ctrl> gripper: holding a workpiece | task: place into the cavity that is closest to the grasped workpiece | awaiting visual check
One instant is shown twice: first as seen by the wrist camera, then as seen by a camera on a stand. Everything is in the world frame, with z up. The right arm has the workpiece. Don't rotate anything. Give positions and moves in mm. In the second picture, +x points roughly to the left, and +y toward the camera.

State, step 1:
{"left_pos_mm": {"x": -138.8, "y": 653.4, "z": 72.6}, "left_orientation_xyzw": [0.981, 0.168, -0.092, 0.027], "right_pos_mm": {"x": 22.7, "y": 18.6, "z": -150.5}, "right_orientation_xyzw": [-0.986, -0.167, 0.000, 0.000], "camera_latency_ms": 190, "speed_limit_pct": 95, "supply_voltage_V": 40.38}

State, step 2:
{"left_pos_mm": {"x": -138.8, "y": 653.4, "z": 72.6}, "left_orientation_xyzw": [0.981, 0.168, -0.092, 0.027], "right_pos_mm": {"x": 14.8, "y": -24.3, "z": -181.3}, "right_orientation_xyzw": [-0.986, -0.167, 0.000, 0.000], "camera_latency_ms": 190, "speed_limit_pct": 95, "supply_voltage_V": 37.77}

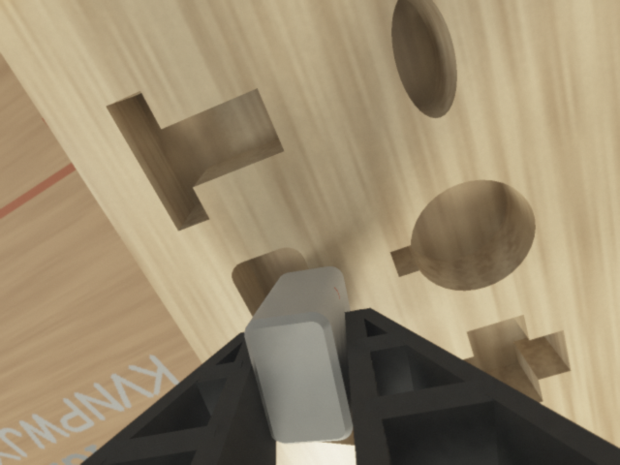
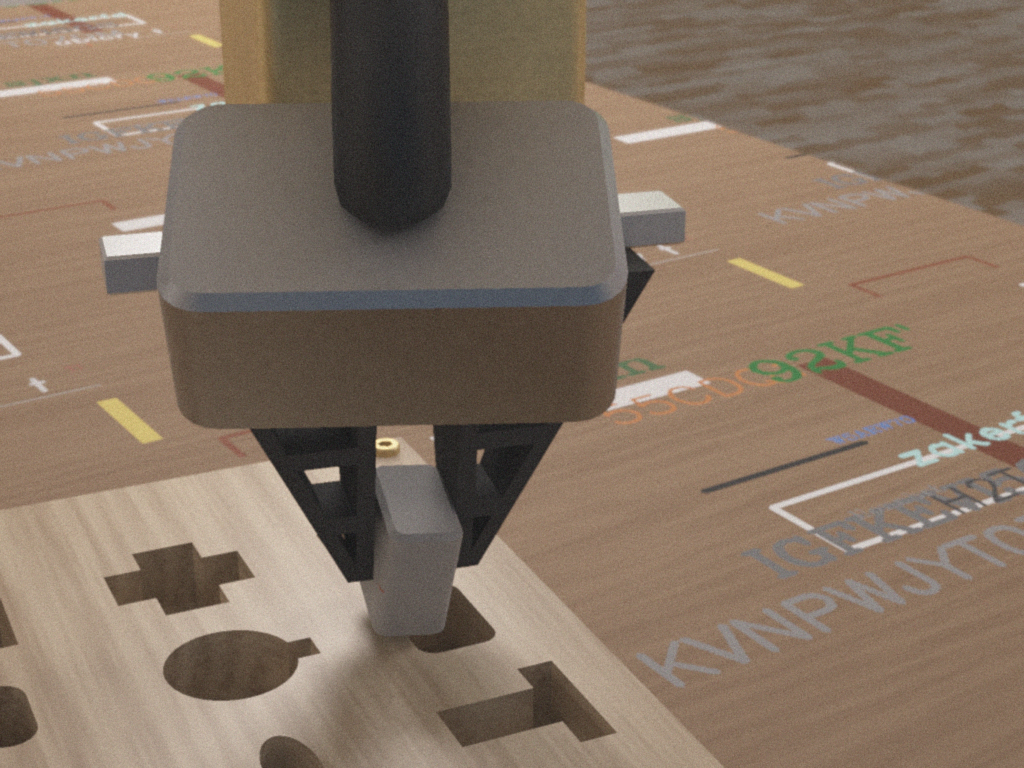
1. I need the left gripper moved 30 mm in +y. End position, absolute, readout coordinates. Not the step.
{"x": -138.8, "y": 683.4, "z": 72.6}

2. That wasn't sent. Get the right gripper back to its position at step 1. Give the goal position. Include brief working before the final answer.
Now at {"x": 14.8, "y": -24.3, "z": -181.3}
Move by {"x": 7.9, "y": 42.9, "z": 30.8}
x: 14.8 + 7.9 = 22.7
y: -24.3 + 42.9 = 18.6
z: -181.3 + 30.8 = -150.5
Final answer: {"x": 22.7, "y": 18.6, "z": -150.5}

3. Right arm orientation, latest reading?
[-0.986, -0.167, 0.000, 0.000]
